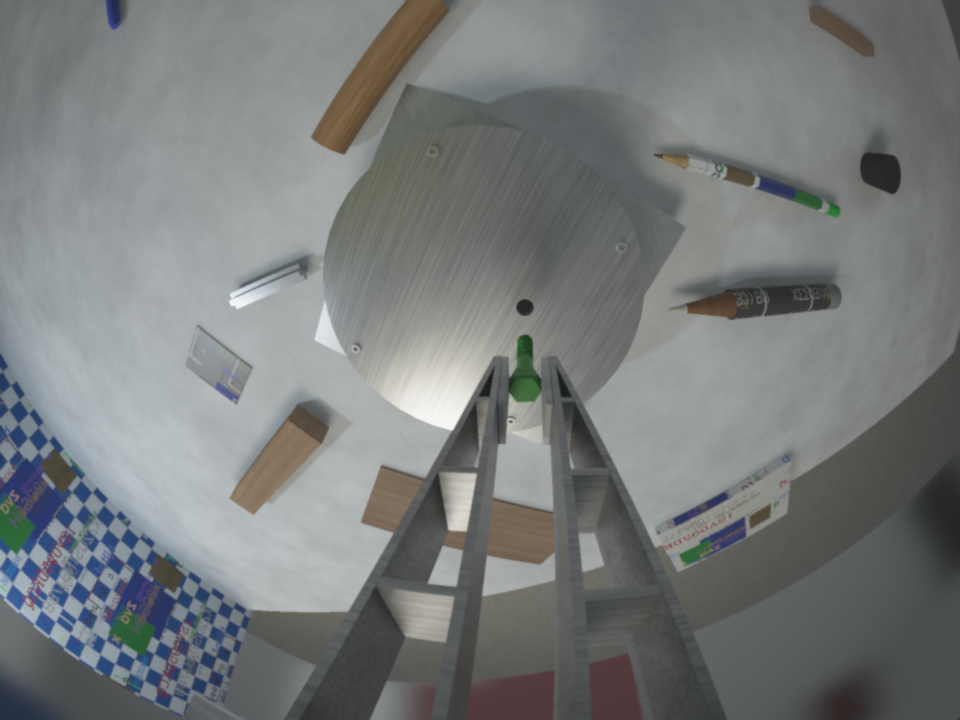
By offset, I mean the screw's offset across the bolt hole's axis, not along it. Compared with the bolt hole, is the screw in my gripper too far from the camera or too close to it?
It's too far from the camera.
